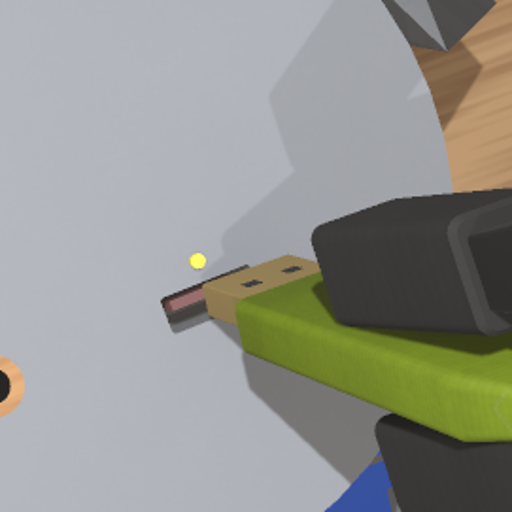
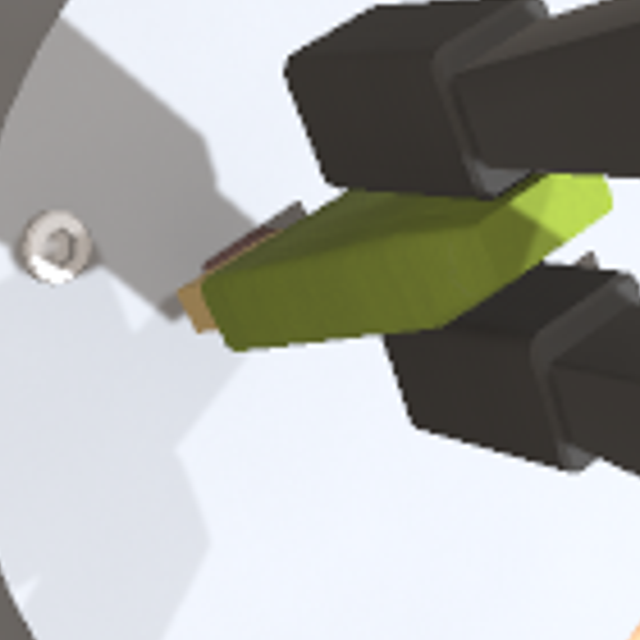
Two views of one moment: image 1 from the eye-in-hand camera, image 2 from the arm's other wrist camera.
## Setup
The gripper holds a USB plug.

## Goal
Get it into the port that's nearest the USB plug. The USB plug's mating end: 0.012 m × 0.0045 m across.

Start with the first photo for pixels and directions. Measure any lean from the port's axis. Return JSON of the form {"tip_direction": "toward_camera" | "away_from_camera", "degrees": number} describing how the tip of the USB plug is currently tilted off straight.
{"tip_direction": "toward_camera", "degrees": 4}

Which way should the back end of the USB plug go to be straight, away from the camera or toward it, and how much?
Toward the camera, 4 degrees.

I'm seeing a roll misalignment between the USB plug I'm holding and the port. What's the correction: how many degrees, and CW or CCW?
3° CCW

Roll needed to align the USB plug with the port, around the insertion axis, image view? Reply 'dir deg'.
ccw 3

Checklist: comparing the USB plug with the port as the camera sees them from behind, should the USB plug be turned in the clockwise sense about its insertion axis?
No

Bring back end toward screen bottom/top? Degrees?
Toward screen top, 10°

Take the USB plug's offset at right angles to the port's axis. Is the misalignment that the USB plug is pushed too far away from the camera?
Yes

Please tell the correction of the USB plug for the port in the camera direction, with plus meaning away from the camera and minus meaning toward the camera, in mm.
-3.9 mm

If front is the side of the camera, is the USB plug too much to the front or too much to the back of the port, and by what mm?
Too much to the back, 3.9 mm.

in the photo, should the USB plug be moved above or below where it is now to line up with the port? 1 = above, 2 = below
2
